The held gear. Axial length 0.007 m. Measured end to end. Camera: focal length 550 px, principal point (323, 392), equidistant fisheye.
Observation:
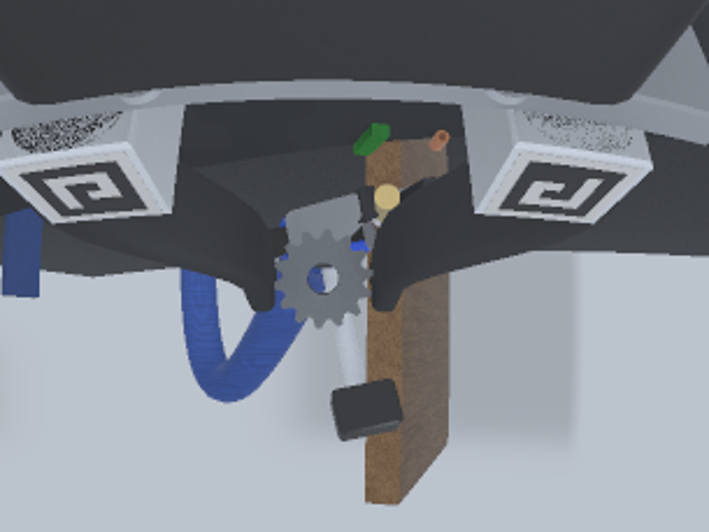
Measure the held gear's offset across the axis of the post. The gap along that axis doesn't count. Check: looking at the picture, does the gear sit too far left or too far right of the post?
Too far left
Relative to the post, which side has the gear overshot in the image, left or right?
Left
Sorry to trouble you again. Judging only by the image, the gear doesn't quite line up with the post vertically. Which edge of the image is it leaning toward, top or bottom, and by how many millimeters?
Bottom, 22.9 mm
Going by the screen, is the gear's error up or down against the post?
The error is down on the screen.
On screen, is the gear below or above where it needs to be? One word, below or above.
below
